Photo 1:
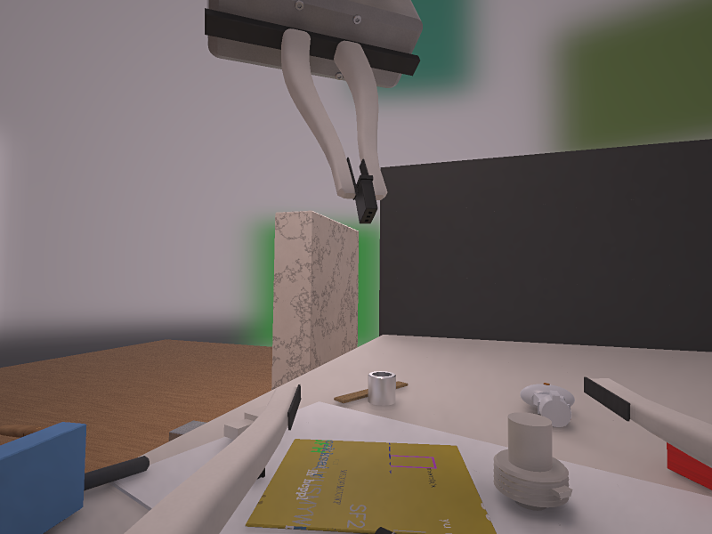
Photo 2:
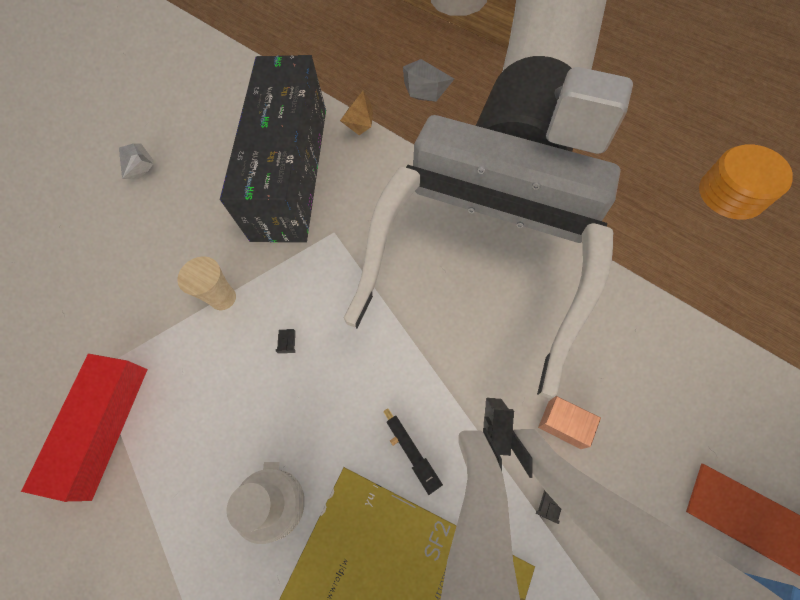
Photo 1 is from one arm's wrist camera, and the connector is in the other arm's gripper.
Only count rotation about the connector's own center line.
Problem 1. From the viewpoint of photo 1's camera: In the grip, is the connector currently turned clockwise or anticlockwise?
Anticlockwise

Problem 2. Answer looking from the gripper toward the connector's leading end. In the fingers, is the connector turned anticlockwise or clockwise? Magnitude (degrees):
Clockwise, 5.6°

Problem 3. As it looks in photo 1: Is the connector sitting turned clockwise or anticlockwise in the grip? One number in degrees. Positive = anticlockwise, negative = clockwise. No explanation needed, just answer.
5.6

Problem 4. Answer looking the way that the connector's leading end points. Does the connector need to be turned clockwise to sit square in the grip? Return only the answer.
No
